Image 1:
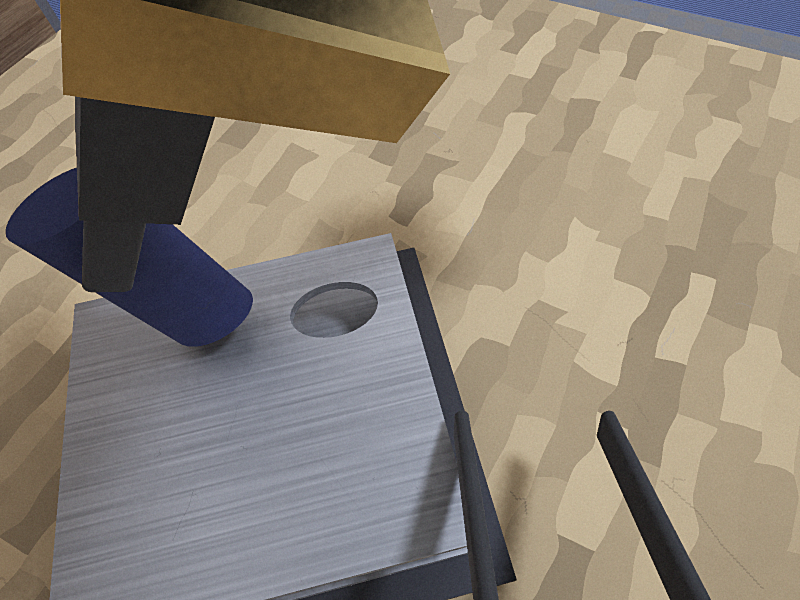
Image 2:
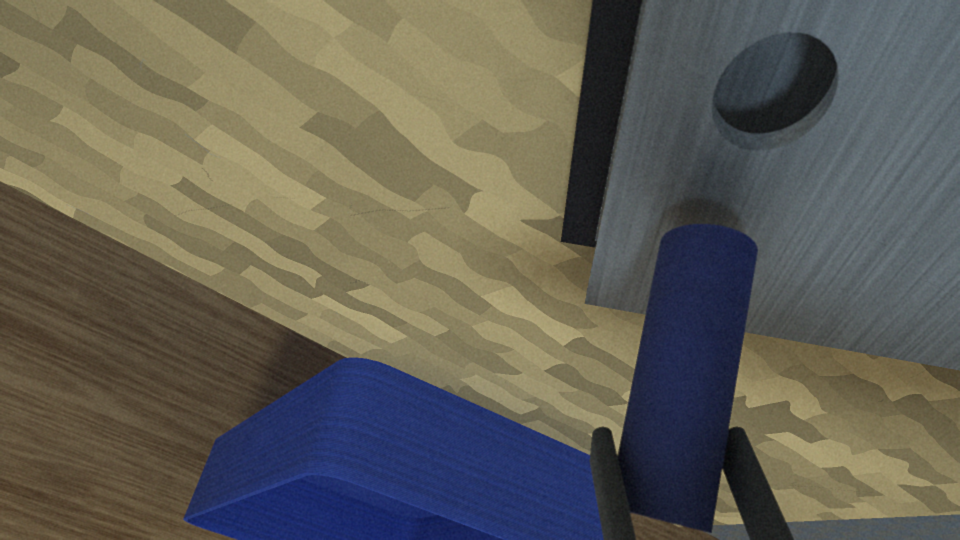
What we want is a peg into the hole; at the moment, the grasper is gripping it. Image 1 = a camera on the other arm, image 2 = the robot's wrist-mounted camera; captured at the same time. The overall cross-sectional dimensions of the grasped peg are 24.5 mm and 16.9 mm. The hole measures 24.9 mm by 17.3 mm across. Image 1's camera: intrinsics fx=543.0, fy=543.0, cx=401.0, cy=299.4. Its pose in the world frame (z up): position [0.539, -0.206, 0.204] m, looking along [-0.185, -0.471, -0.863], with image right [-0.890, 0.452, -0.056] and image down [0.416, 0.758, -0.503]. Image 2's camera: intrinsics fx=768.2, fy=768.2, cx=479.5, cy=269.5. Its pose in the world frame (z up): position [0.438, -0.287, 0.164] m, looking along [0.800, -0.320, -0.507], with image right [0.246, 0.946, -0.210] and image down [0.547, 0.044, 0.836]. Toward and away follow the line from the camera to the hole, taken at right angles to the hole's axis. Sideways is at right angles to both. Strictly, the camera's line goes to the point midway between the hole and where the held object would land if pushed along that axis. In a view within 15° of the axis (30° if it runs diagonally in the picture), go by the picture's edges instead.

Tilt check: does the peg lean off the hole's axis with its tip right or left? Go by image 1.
right

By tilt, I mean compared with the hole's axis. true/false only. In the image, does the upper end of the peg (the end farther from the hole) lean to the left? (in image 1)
true

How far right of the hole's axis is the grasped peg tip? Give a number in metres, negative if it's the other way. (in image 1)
-0.0293

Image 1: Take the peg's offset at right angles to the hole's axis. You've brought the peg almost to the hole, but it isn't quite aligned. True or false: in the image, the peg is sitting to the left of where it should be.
True
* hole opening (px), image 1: (334, 309)
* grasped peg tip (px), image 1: (212, 314)
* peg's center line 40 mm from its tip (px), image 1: (92, 228)
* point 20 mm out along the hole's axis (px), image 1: (320, 269)
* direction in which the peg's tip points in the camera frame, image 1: [0.32, 0.46, 0.82]
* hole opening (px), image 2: (772, 96)
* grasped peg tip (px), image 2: (707, 248)
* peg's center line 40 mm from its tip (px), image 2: (667, 468)
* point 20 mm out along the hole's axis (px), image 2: (769, 200)
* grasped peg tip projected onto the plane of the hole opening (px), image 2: (709, 214)
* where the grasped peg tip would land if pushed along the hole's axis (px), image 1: (222, 328)
